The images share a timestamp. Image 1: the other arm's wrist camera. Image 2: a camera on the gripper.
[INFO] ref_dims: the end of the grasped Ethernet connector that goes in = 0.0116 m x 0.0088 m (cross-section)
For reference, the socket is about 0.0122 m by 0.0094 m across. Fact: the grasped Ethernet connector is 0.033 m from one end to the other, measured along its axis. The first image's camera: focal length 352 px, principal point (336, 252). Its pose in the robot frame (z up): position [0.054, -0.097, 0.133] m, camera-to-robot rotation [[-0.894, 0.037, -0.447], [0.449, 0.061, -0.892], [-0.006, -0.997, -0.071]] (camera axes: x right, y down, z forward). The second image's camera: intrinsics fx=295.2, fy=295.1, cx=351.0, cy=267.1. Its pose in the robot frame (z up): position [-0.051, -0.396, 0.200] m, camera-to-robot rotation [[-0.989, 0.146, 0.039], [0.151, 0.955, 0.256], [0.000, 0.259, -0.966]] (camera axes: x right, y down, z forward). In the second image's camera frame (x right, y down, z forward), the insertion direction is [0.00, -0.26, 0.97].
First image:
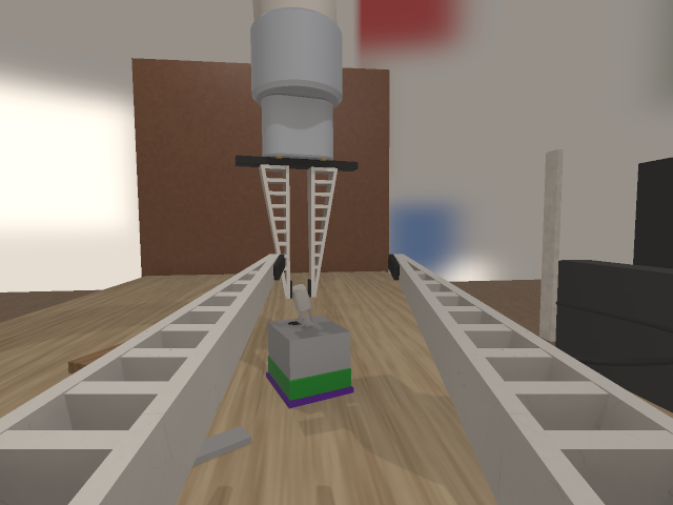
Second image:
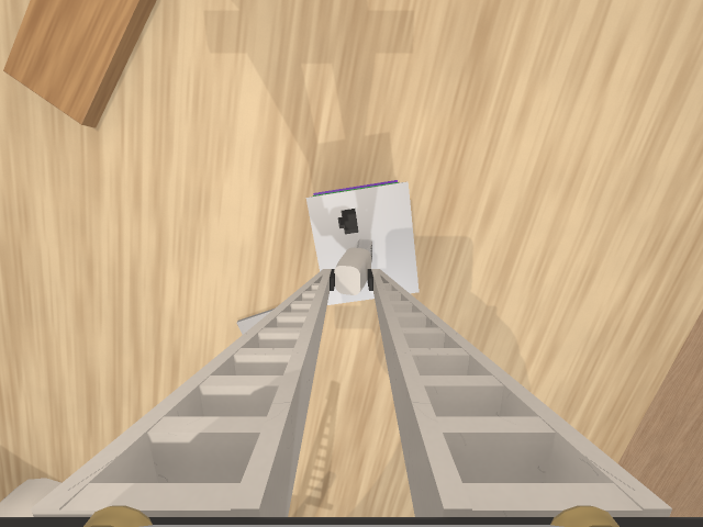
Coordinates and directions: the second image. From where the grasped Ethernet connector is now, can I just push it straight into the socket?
Not yet. Swing the grasped Ethernet connector's back end 16 degrees to the right and 11 degrees toward the top of the picture, pivoting on its tip. Twist it 9 degrees anticlockwise, as seen from its back end. Move the grasped Ethernet connector 8 mm to the left and 14 mm toward the top of the picture. Then slide it straight in.
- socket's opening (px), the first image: (294, 323)
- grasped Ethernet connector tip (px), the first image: (307, 323)
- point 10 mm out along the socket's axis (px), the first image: (294, 311)
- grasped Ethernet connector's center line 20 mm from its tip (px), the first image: (302, 302)
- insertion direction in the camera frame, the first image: [0.01, 1.00, 0.07]
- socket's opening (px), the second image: (349, 221)
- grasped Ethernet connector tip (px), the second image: (366, 249)
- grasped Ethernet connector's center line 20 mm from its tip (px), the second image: (355, 267)
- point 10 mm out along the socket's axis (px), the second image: (349, 223)
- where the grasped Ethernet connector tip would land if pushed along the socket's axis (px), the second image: (366, 248)
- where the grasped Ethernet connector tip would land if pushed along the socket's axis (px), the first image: (307, 326)

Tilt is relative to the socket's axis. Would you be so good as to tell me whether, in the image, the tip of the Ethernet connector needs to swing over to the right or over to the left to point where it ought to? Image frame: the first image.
It needs to swing 13° over to the left.

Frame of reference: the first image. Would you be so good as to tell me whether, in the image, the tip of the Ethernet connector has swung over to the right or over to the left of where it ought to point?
It has swung 13° over to the right.
